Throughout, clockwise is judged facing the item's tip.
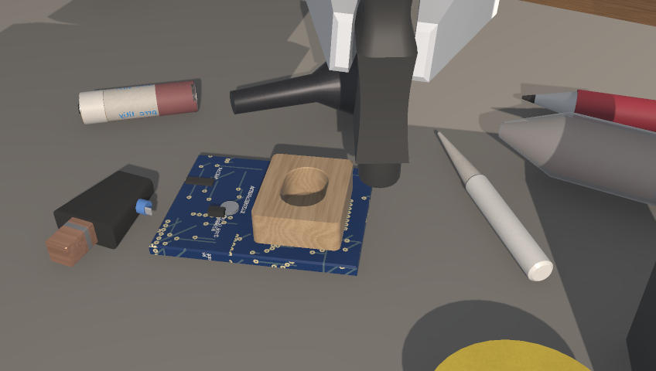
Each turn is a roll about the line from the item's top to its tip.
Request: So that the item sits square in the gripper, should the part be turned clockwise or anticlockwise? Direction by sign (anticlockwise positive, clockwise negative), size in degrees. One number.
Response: +9

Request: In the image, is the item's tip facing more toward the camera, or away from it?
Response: Away
